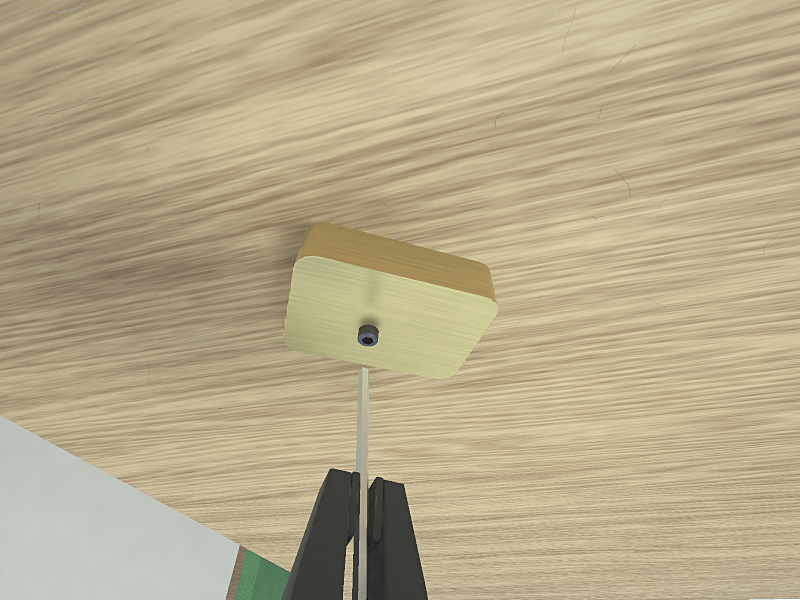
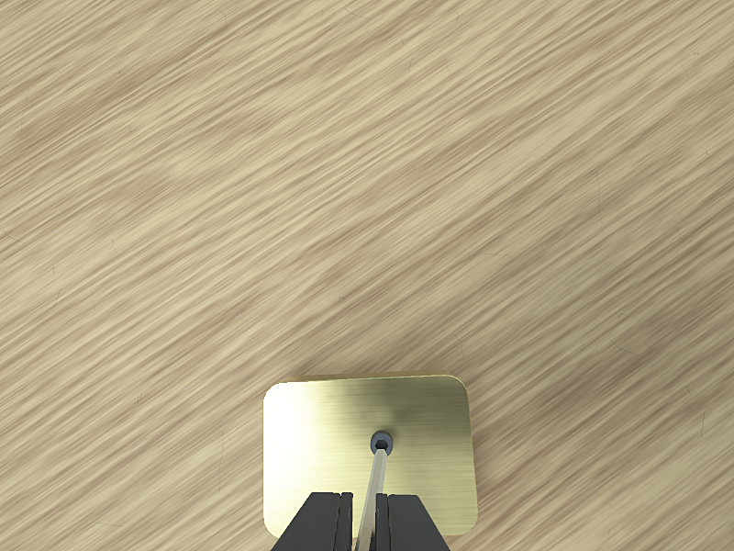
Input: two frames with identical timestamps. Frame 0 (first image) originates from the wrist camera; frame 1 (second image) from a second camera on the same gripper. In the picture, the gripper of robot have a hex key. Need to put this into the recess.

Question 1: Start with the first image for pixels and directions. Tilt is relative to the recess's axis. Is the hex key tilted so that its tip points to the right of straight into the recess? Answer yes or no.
no
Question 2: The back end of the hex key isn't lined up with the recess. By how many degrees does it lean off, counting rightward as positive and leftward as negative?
+4°
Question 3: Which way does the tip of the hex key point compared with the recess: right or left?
Left
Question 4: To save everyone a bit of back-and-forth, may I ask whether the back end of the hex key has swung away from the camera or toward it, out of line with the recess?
Toward
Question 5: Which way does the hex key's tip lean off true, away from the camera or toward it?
Away
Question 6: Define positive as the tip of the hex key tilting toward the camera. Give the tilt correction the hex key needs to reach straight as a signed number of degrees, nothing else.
4
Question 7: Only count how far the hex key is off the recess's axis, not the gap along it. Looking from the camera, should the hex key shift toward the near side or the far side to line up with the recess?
Near side
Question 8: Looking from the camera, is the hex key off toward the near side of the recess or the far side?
Far side
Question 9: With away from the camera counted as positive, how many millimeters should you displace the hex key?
-1.1 mm
